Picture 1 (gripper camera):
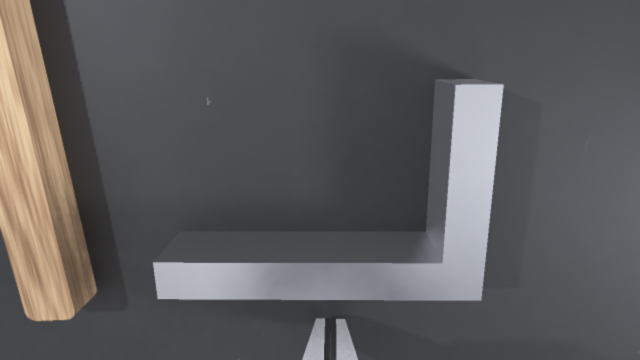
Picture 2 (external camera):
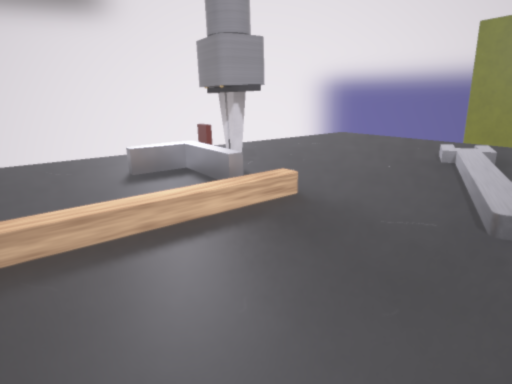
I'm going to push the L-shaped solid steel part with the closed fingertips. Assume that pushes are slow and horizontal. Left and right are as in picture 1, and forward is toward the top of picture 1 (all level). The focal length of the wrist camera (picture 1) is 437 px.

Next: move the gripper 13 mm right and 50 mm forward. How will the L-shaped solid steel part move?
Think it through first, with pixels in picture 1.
The push goes from [330, 327] to [366, 214].
In picture 1, it goes mostly up.
The center of mass is at [364, 232]. Projected to the push's height, it's at [363, 224].
The push's line passes through the center of mass.
Pushing up, through the center of mass, slides it with almost no turn.
Answer: It slides along with almost no turn.

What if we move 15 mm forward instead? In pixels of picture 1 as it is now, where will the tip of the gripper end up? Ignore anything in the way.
[330, 294]

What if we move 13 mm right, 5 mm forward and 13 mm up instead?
[365, 337]
